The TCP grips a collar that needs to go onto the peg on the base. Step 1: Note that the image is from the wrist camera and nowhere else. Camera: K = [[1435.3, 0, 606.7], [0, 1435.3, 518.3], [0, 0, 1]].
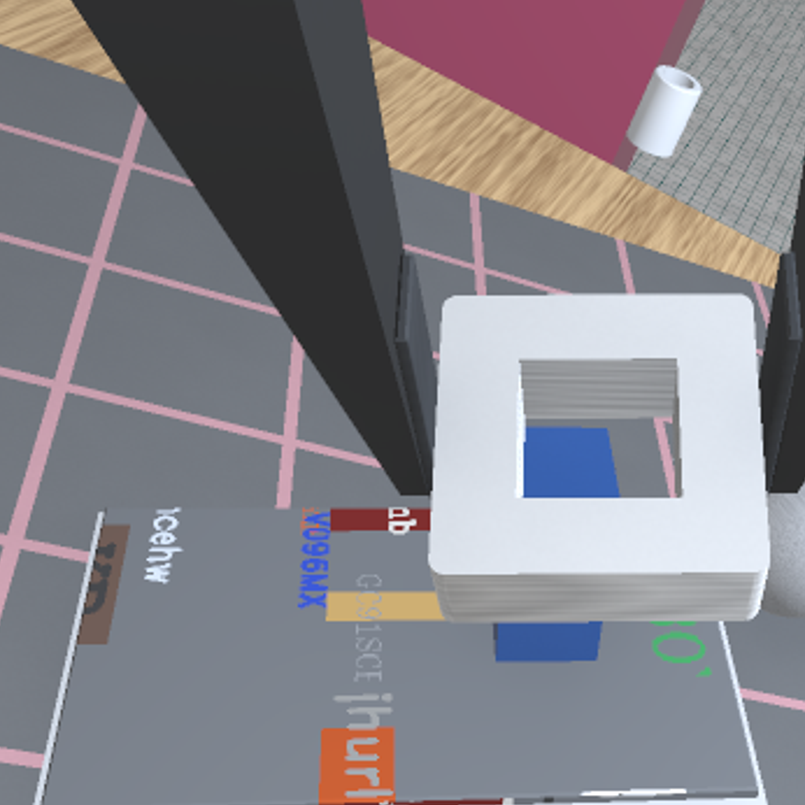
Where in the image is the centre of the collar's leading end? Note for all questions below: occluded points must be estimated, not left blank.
(599, 483)

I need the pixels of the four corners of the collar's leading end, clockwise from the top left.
(453, 357), (743, 355), (760, 621), (439, 623)

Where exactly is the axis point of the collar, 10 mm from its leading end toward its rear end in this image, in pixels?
(598, 446)

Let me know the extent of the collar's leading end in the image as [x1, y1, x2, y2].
[439, 355, 760, 623]

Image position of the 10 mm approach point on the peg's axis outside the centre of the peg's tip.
(564, 408)

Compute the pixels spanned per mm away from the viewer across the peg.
4.2

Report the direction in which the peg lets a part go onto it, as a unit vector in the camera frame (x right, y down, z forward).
[-0.10, 0.75, 0.66]

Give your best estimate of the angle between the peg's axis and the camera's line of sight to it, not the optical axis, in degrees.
51°

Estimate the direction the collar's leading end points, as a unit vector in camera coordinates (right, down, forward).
[0.00, 0.47, 0.88]

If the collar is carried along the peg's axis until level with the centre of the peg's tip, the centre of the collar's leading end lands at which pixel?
(592, 533)

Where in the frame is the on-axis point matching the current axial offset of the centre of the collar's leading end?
(564, 411)

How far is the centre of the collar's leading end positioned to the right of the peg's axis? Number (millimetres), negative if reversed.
6

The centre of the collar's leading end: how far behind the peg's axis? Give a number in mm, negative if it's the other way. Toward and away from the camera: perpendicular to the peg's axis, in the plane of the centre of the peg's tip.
-15

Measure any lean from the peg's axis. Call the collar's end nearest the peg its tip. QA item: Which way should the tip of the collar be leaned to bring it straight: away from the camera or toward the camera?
The tip should be leaned 21° toward the camera.

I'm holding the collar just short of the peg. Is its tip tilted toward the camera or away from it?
Away from the camera.

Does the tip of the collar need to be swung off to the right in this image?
No.

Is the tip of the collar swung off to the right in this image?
Yes.

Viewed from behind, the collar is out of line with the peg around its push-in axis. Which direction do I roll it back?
Counterclockwise

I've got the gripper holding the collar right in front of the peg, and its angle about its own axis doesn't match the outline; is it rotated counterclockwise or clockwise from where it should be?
It's rotated 5° clockwise from where it should be.
